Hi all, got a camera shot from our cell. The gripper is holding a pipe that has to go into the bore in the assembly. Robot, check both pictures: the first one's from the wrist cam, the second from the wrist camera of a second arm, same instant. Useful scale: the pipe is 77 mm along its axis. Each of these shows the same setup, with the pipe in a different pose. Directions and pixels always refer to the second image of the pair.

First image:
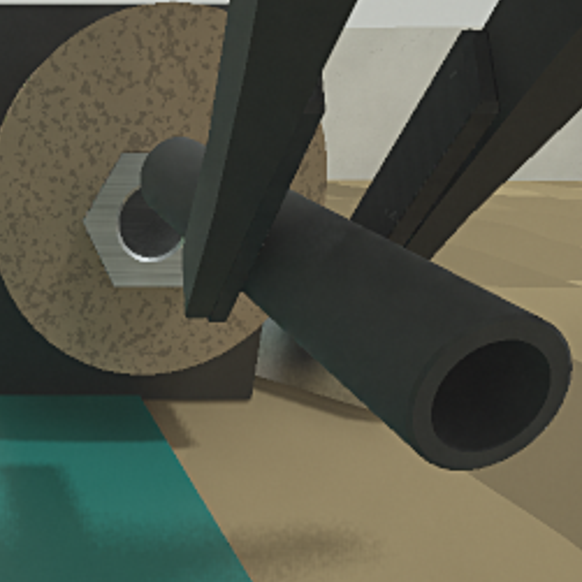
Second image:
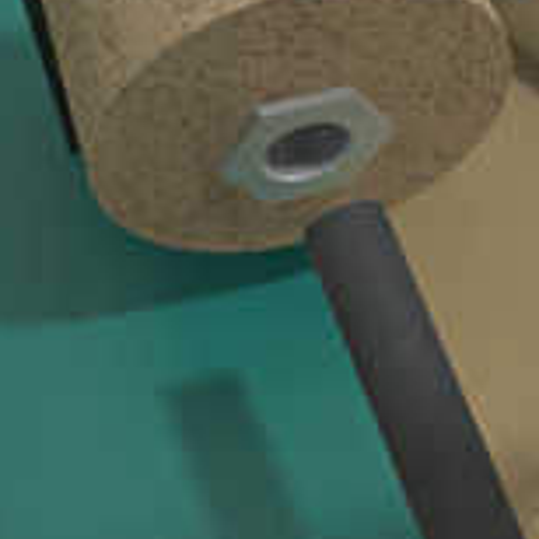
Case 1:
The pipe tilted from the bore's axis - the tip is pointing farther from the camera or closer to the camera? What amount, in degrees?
5 deg closer
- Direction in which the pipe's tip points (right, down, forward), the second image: [-0.37, -0.85, 0.37]

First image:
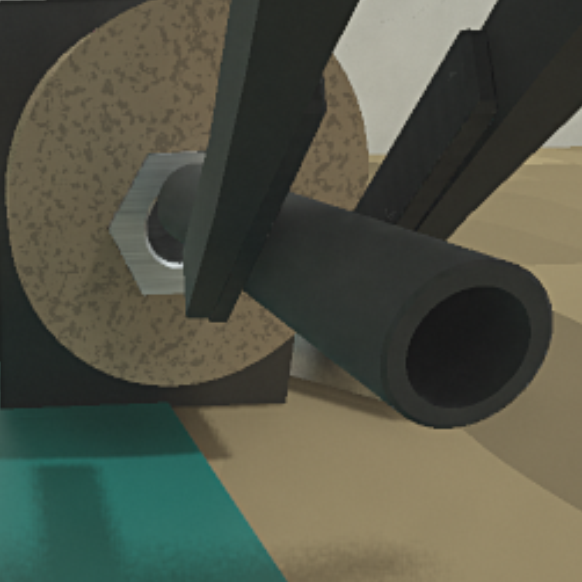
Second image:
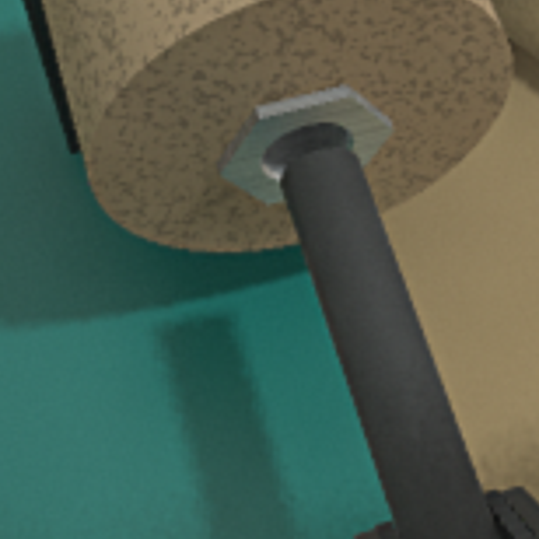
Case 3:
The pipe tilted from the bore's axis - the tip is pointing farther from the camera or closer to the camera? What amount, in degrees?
0 deg
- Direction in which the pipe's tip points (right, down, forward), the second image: [-0.32, -0.83, 0.45]

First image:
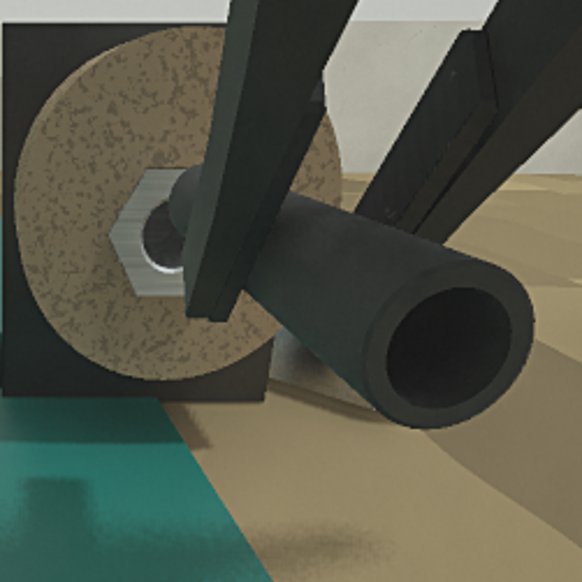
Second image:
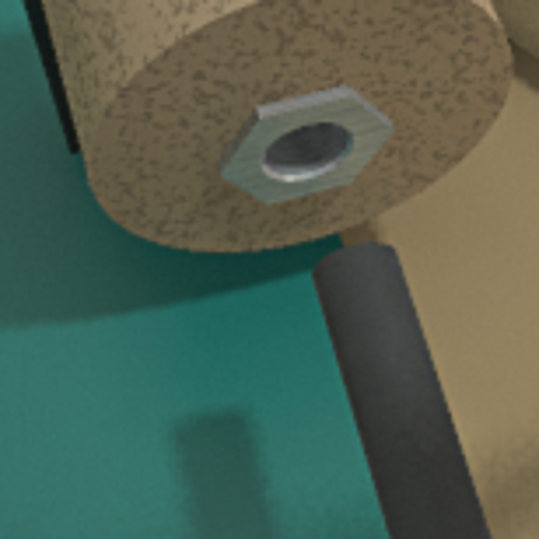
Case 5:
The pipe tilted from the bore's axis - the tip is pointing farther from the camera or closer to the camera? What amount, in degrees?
0 deg
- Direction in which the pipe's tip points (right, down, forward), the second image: [-0.29, -0.84, 0.46]

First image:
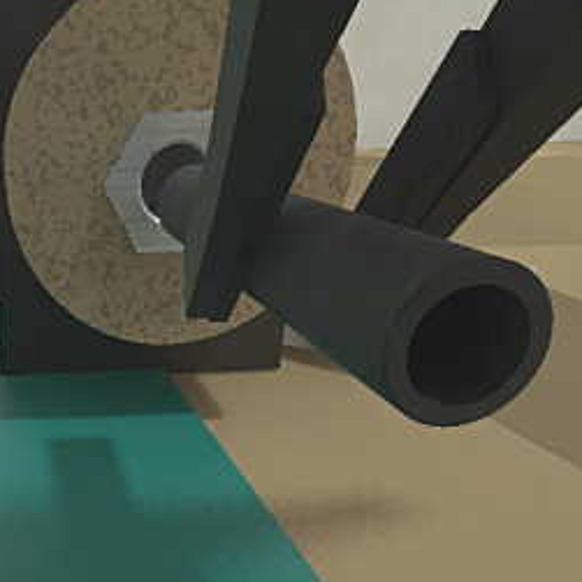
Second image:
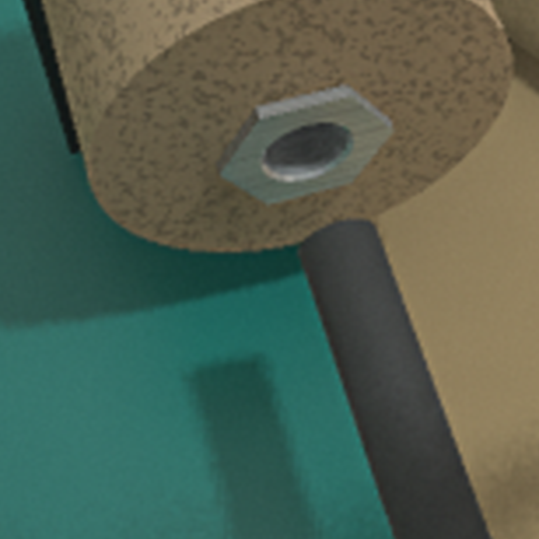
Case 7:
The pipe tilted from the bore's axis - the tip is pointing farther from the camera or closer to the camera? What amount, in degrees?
0 deg
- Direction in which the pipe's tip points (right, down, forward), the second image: [-0.32, -0.83, 0.45]

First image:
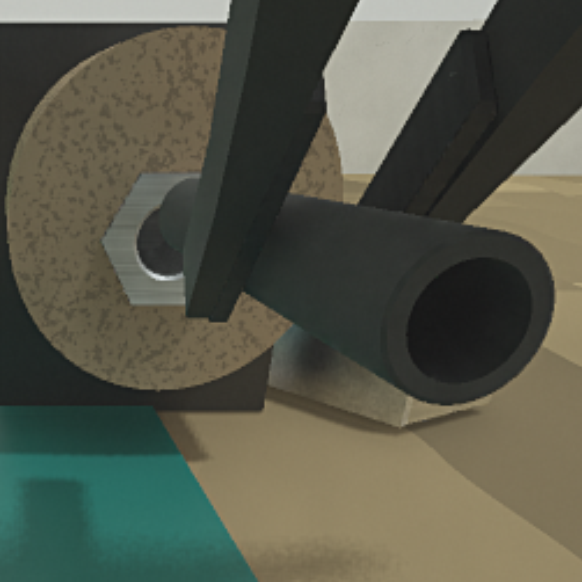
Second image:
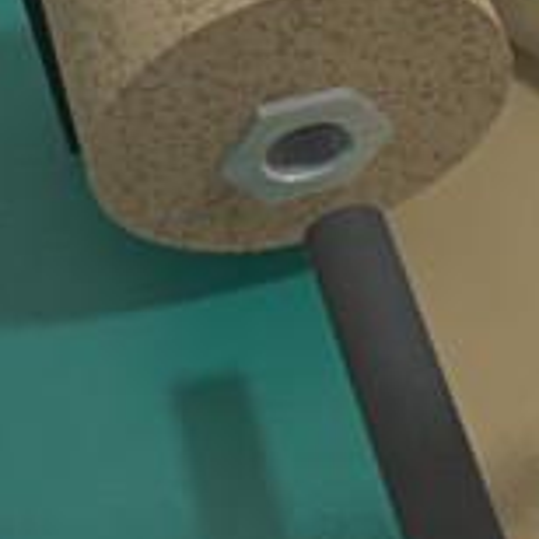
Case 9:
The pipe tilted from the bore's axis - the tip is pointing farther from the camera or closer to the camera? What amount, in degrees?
2 deg farther
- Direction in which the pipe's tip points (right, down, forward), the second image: [-0.32, -0.81, 0.49]

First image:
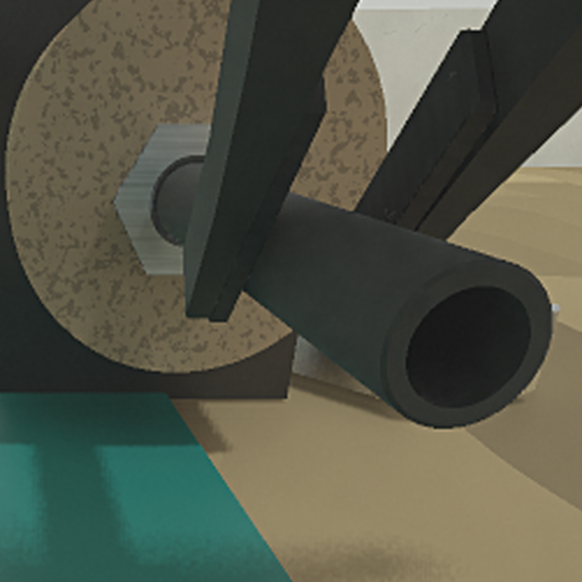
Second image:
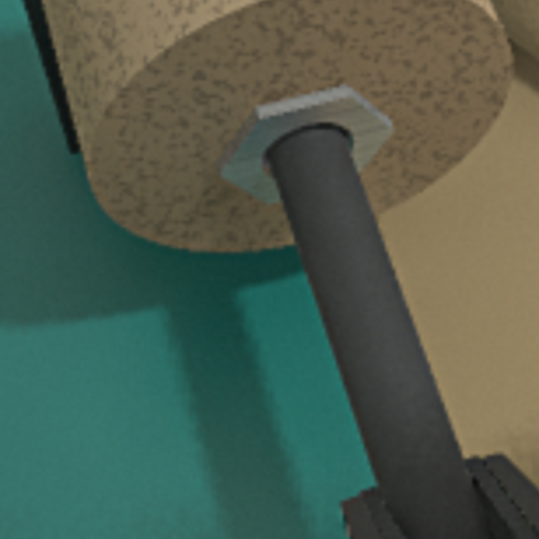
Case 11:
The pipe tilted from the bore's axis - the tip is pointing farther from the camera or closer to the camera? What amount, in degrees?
0 deg
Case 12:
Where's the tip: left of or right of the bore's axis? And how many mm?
0.0 mm
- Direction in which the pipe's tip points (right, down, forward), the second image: [-0.32, -0.83, 0.45]
